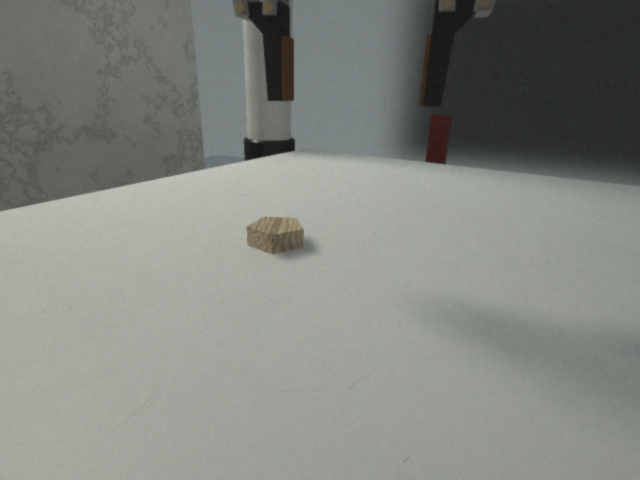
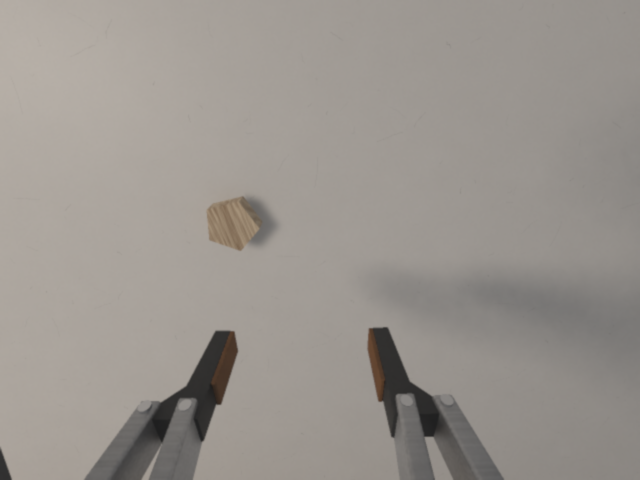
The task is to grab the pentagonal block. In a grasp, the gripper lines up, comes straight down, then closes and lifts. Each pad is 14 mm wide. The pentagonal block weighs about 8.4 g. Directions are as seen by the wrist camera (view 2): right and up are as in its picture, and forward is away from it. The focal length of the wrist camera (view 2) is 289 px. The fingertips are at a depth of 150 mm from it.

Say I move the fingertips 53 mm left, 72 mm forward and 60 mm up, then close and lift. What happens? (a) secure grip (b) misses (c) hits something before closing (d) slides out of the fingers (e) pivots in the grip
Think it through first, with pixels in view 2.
Open fingertips: [194, 229] and [282, 228]
Their height above the table: 5 mm
Way in: clear.
The fingers overlap it by 9 mm from their tips.
Width at the pads: 37 mm
Once gripped, the pads press on it head-on.
Weight: about 8.4 g
Center of mass: [233, 223], 6 mm horizontally from the middle of where it's gripped
The pads can hold that.
Answer: a

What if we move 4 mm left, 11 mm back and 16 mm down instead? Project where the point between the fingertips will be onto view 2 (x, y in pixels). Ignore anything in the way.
[292, 379]

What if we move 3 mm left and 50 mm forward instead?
[302, 314]

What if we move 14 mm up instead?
[302, 312]

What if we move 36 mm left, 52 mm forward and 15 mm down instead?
[255, 334]
